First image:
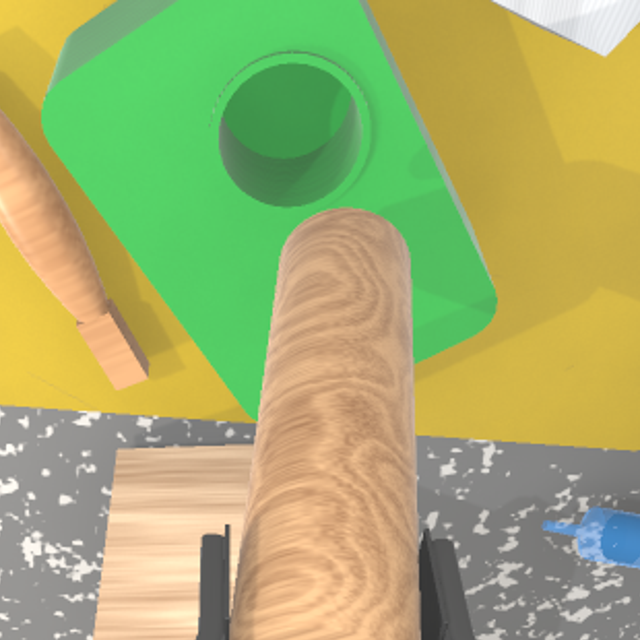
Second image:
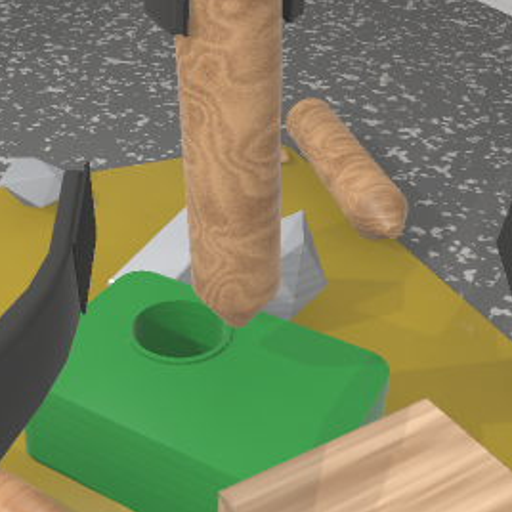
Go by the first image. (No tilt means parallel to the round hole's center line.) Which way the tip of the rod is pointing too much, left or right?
It points too much to the right.
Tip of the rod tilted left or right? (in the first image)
Right
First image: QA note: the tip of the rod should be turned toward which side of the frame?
Left
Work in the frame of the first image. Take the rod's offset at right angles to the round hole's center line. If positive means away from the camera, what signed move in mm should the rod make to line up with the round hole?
-16.1 mm
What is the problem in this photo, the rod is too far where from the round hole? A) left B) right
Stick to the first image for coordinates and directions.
B
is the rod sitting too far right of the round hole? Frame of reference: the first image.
yes
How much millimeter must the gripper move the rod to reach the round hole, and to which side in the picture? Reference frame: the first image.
8.3 mm to the left
